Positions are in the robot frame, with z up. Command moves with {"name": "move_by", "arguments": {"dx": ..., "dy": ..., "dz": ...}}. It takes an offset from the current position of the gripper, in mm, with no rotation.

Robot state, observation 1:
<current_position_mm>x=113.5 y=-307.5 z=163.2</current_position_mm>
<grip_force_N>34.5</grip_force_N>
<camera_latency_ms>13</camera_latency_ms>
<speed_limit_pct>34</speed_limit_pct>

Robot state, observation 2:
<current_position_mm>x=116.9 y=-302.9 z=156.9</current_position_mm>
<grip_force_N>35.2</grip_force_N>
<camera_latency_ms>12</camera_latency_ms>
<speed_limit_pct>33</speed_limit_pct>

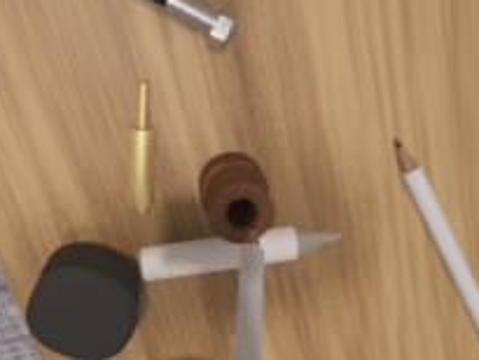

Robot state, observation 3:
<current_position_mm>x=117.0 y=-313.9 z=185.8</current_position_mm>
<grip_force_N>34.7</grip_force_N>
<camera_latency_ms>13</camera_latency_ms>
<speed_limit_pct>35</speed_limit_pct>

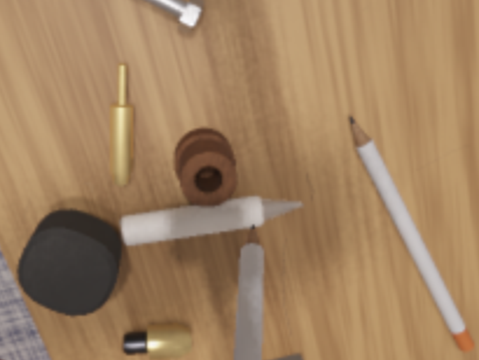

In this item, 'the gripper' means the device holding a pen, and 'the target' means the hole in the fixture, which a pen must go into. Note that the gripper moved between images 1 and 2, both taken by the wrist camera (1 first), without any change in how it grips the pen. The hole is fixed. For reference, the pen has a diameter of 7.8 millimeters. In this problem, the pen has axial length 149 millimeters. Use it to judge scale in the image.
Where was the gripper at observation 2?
x=116.9 y=-302.9 z=156.9
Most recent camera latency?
13 ms
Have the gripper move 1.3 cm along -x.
{"name": "move_by", "arguments": {"dx": -13.0, "dy": 0.0, "dz": 0.0}}
